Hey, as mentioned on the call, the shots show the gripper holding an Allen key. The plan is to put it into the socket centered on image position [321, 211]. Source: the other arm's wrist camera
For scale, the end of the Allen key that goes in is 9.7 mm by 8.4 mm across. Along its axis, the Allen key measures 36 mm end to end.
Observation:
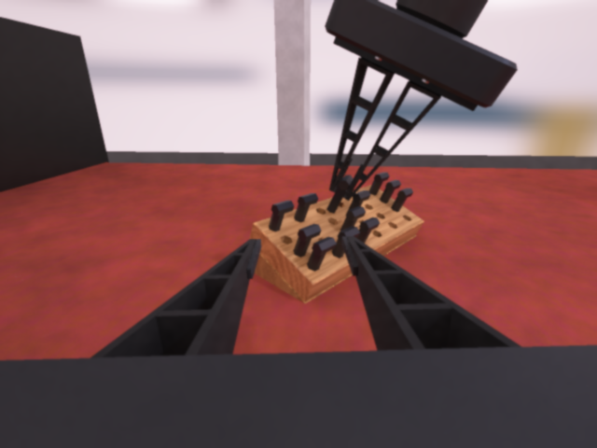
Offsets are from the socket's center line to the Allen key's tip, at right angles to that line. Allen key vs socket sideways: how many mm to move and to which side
8.4 mm, left
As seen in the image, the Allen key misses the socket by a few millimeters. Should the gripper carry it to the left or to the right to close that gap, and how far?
To the left, 8.4 mm
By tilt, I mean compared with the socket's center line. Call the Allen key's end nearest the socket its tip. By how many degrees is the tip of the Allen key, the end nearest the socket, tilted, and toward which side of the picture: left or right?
4° to the left
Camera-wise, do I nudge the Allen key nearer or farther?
nearer
